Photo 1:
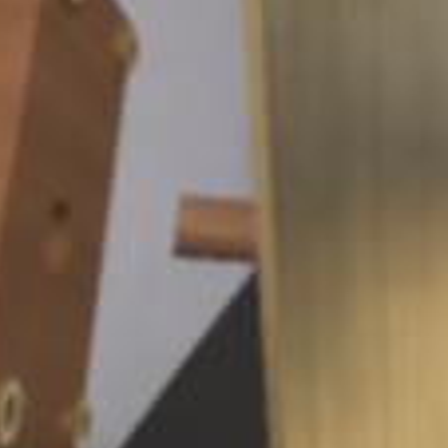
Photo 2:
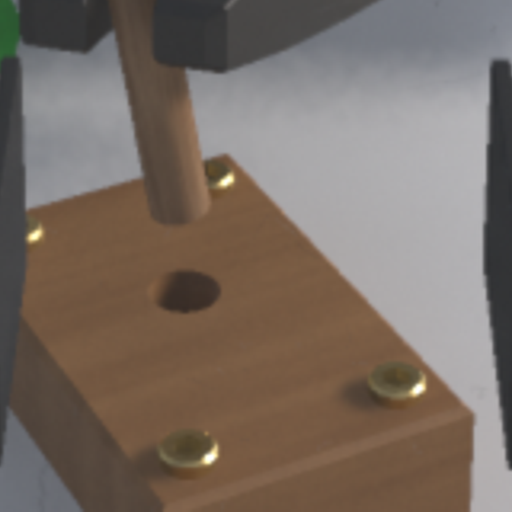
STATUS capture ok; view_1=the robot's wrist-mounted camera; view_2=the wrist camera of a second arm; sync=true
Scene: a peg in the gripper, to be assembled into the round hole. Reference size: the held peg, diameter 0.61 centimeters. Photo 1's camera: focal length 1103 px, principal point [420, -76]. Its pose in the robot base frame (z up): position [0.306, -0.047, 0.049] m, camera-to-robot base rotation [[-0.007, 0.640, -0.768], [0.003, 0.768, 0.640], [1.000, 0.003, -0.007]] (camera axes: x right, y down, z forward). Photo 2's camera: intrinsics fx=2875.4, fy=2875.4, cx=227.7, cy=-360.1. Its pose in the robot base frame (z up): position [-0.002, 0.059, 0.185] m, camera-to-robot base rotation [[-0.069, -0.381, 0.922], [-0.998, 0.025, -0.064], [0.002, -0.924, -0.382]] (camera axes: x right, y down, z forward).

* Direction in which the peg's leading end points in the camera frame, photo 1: [-0.99, -0.11, -0.11]
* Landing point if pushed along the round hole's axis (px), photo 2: [180, 302]
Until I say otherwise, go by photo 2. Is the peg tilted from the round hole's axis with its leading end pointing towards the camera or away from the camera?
Away
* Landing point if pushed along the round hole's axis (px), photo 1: [64, 225]
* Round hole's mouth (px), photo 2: [184, 291]
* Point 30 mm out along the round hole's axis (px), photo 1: [363, 240]
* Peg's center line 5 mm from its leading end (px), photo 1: [228, 229]
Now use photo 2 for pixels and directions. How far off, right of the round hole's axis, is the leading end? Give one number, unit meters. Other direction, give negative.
-0.0004
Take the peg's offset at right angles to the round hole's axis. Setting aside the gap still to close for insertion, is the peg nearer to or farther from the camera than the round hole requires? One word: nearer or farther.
nearer
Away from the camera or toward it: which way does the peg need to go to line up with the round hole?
away
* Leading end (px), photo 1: [177, 225]
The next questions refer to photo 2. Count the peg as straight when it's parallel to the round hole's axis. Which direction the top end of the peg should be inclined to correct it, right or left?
It should be inclined to the right.
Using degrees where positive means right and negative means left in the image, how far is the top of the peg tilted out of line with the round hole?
-9°
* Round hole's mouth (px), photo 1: [58, 238]
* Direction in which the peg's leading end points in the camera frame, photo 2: [0.15, 0.90, 0.41]
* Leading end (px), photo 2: [180, 207]
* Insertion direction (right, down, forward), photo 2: [0.00, 0.92, 0.38]
